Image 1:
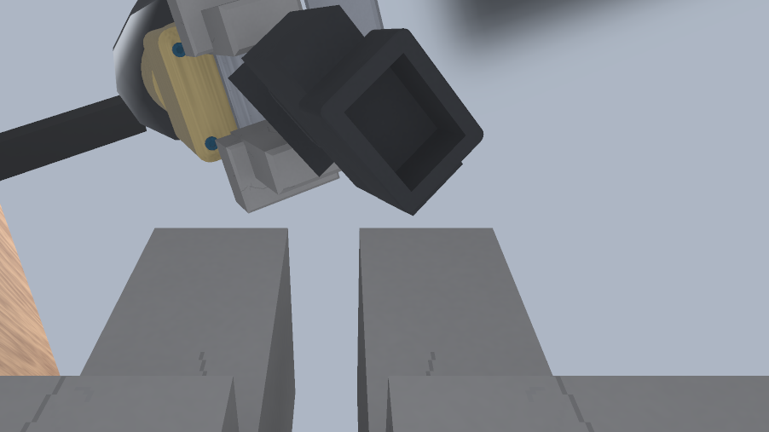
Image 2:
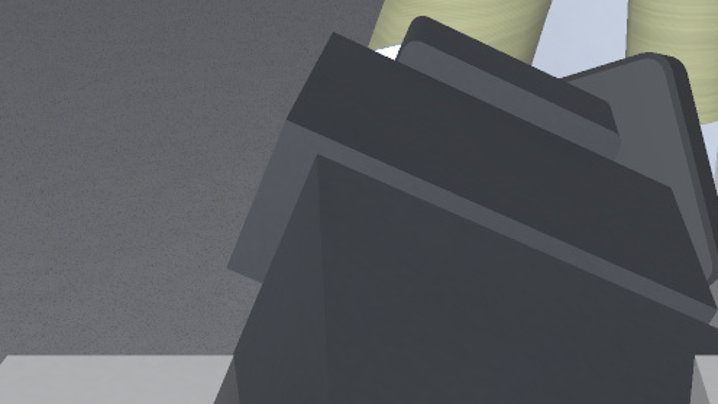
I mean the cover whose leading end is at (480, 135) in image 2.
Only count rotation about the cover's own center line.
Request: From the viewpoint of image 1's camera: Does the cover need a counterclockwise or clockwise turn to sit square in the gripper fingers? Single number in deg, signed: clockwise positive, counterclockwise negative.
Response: 25
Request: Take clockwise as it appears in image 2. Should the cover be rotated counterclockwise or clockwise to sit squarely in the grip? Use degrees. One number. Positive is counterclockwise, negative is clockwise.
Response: 25
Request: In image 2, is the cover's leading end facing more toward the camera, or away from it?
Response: away
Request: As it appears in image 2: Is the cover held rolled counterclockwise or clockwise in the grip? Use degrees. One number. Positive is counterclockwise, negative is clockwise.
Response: -25
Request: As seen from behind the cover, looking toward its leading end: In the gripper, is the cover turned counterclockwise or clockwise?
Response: clockwise
